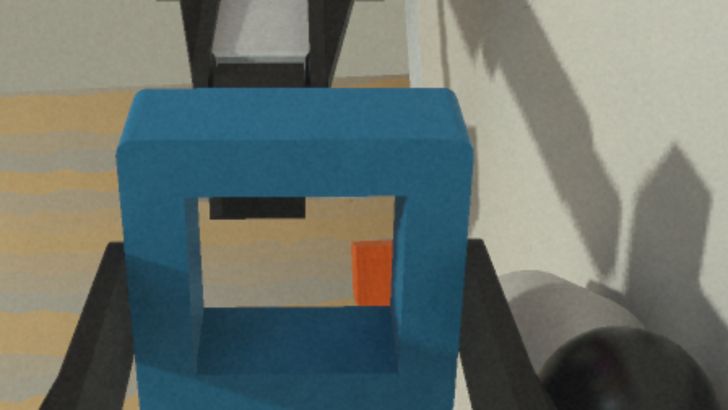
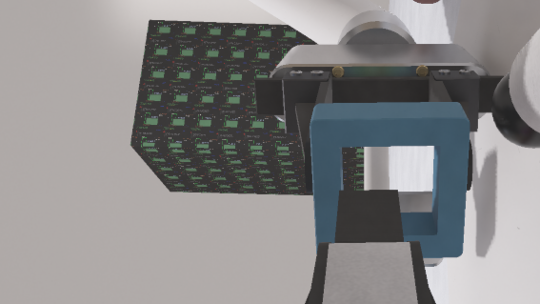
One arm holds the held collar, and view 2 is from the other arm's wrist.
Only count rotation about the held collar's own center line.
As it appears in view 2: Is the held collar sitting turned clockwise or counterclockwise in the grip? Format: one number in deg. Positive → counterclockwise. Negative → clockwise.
0.0

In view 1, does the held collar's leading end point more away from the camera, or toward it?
away
